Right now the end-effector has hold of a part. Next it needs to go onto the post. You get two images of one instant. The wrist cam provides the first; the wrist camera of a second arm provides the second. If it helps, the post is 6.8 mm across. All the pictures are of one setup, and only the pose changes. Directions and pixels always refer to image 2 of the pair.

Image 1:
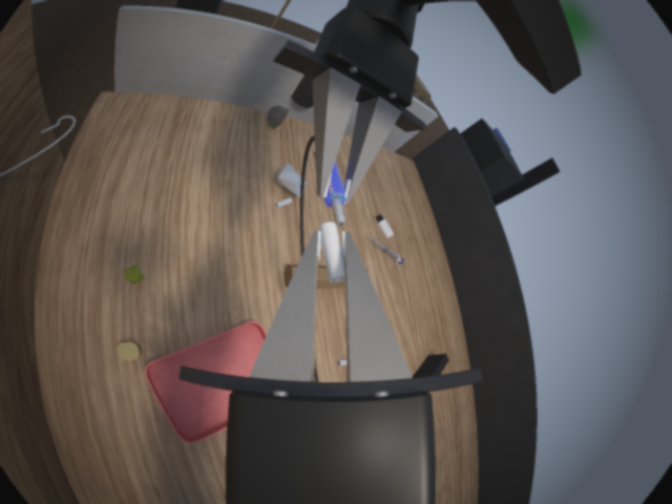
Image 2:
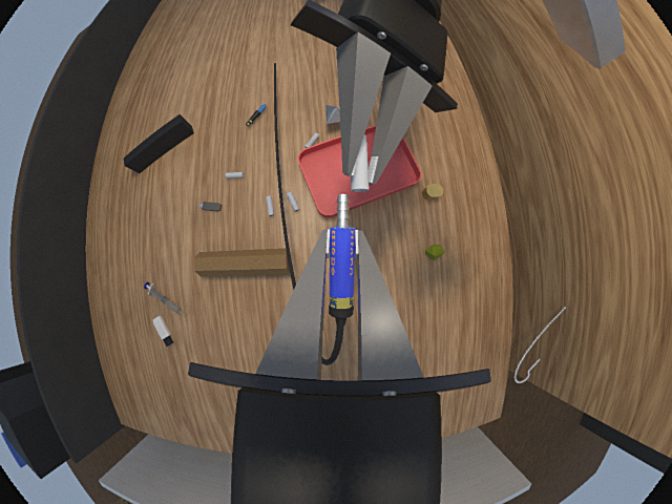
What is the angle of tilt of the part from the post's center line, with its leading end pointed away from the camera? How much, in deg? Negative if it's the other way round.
-2
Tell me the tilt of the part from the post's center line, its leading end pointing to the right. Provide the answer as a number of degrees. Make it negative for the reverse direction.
2
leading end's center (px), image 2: [360, 190]
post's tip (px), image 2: [343, 194]
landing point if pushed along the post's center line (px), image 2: [360, 195]

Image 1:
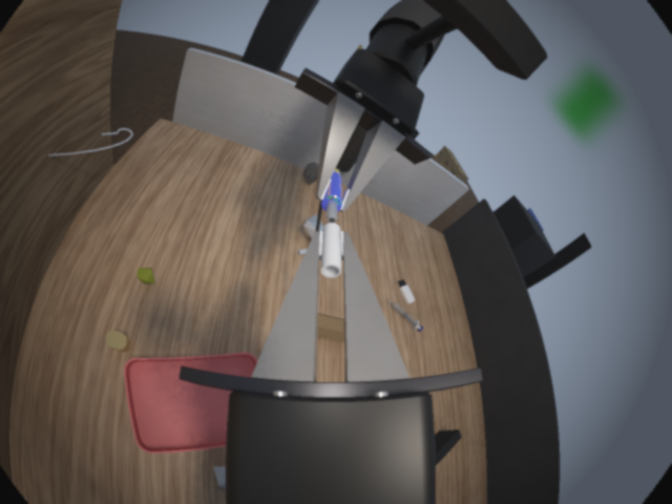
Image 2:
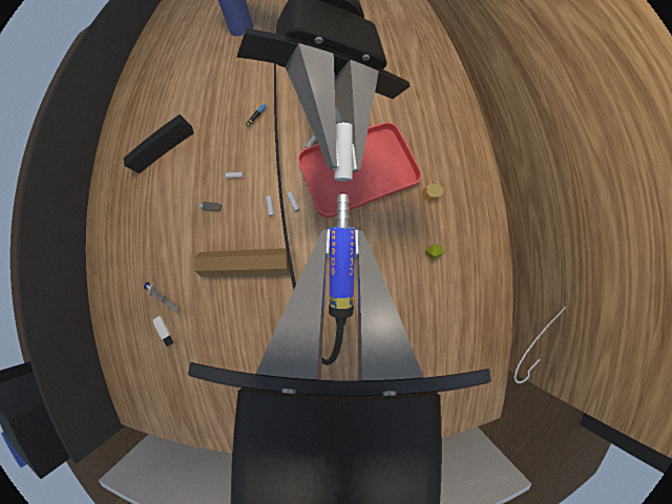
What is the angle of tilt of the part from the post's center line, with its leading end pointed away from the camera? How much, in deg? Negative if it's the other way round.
0
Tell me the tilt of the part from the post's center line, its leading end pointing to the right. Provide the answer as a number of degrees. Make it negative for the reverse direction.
0
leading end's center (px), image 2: [343, 179]
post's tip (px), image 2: [343, 194]
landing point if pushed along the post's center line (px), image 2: [343, 194]

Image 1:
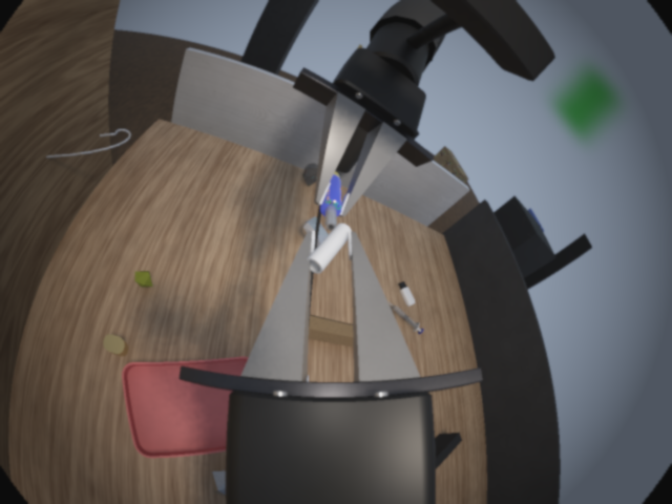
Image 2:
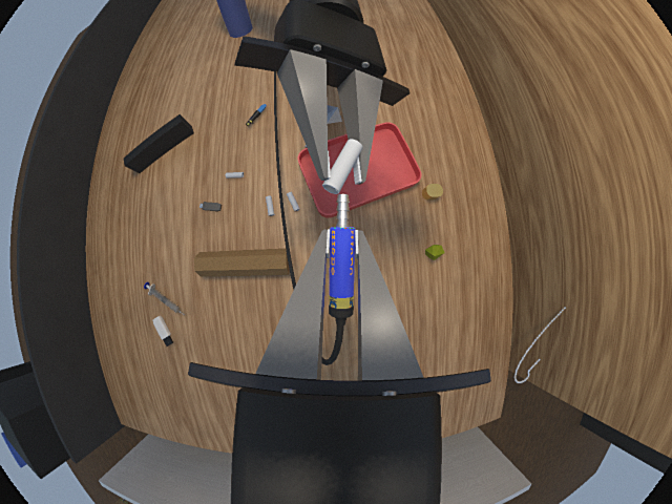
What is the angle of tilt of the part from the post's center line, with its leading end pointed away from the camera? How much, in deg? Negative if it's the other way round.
-16
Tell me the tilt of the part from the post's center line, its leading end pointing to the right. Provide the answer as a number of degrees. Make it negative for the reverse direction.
-25
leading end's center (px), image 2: [330, 189]
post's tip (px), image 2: [343, 194]
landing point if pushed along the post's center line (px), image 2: [330, 193]

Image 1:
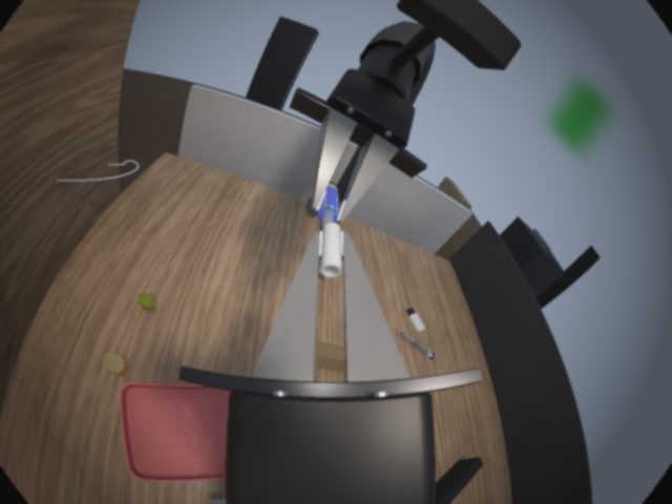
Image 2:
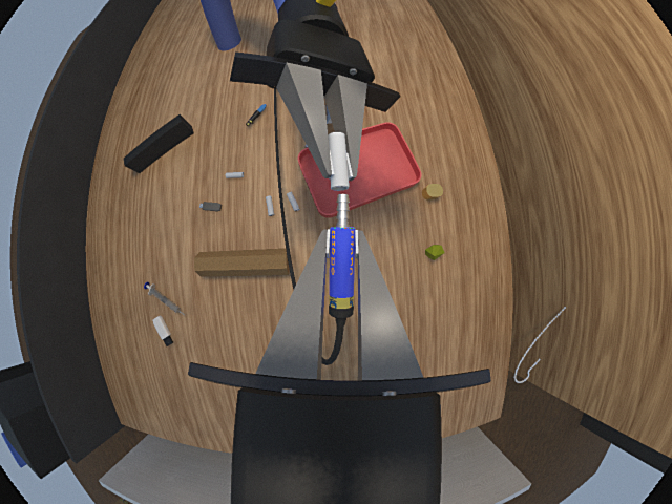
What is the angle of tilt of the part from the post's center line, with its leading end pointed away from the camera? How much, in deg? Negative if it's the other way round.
-8
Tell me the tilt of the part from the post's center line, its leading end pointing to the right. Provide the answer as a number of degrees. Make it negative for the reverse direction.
5
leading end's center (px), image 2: [340, 188]
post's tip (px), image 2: [343, 194]
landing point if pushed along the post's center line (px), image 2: [340, 194]

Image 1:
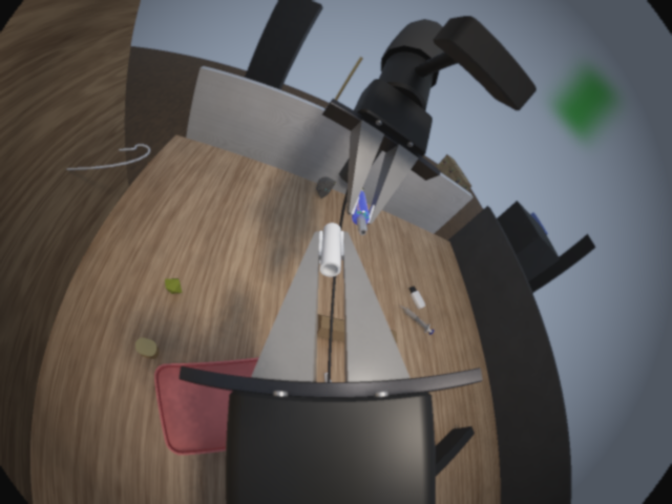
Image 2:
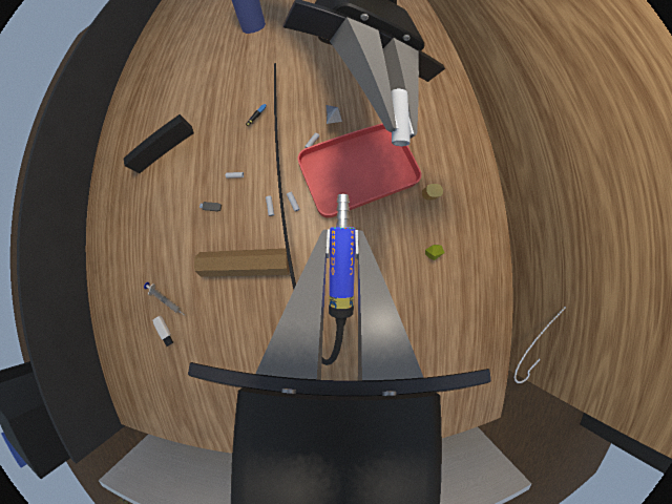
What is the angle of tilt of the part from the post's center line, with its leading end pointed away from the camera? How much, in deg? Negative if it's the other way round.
-1
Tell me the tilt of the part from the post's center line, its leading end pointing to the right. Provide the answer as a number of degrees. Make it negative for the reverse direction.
-1
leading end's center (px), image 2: [400, 143]
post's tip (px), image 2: [343, 194]
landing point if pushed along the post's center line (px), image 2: [401, 194]

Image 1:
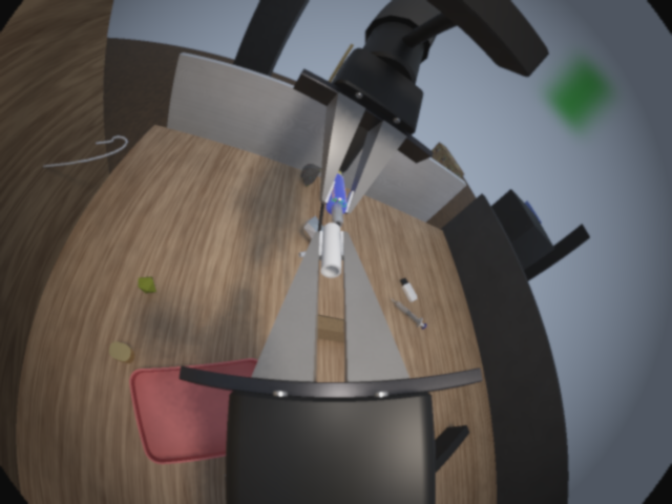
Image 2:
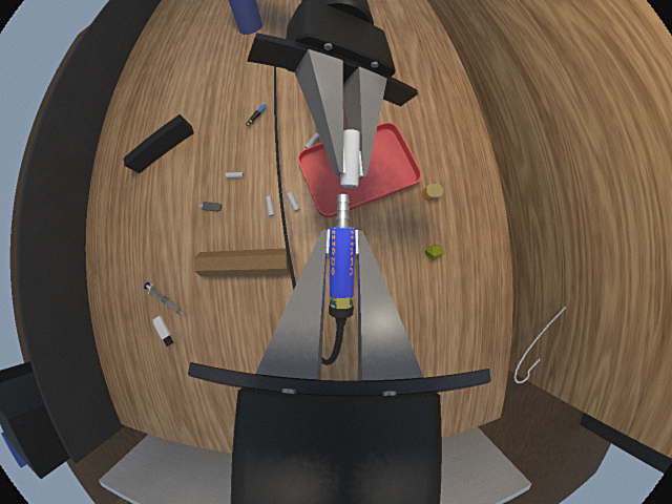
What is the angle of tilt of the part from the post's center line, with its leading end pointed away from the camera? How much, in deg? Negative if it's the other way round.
-1
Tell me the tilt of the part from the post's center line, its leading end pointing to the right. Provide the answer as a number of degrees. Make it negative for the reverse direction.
-2
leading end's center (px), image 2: [349, 186]
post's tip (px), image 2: [343, 194]
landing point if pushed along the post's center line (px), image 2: [349, 195]
